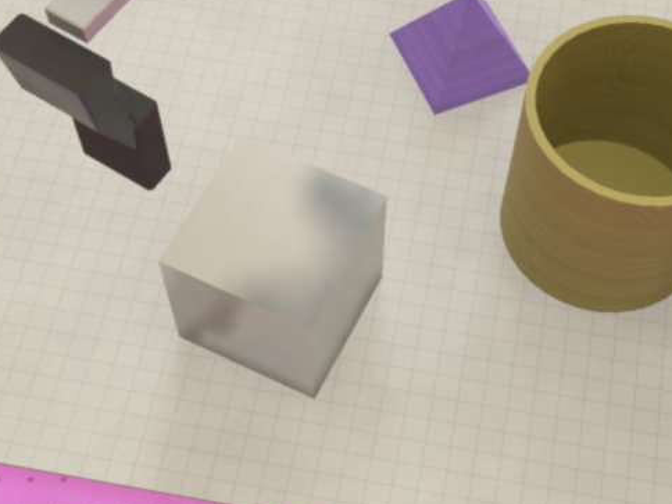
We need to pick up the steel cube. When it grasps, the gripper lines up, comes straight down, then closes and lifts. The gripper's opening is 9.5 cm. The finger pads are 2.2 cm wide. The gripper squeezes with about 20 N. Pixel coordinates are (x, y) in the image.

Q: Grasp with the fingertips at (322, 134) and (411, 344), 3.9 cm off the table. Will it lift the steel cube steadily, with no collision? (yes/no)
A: no
